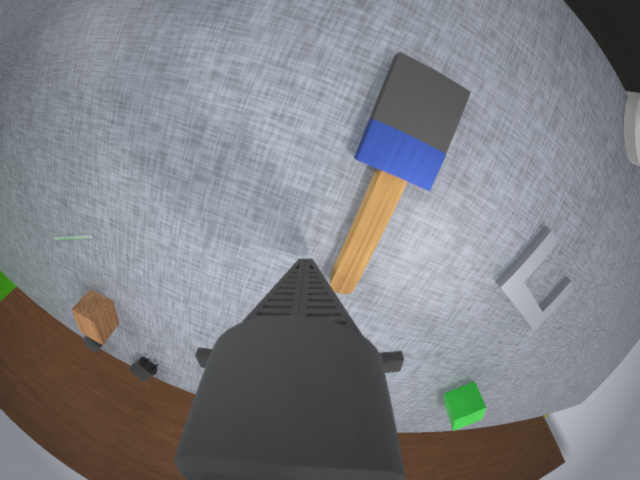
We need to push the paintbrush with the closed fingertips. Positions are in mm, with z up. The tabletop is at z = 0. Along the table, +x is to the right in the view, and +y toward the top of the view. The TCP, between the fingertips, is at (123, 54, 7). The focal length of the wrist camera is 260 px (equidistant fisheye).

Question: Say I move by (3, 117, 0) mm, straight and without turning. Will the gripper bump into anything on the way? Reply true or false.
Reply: false

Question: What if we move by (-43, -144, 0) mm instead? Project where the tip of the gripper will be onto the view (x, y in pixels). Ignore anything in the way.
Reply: (269, 377)
